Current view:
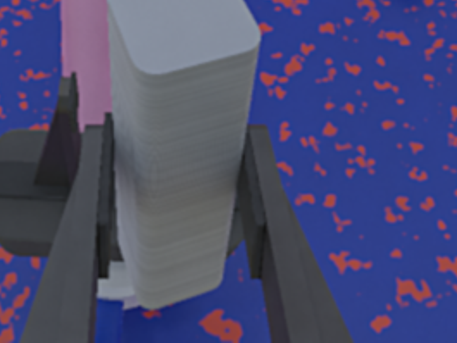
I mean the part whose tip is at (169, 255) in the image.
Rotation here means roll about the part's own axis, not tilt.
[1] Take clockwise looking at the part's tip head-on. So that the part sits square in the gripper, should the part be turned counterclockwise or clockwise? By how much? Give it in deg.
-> 18.0° counterclockwise
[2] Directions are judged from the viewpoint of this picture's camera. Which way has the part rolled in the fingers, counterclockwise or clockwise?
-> Counterclockwise
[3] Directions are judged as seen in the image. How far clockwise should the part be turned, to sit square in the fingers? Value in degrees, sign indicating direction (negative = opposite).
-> 18.0
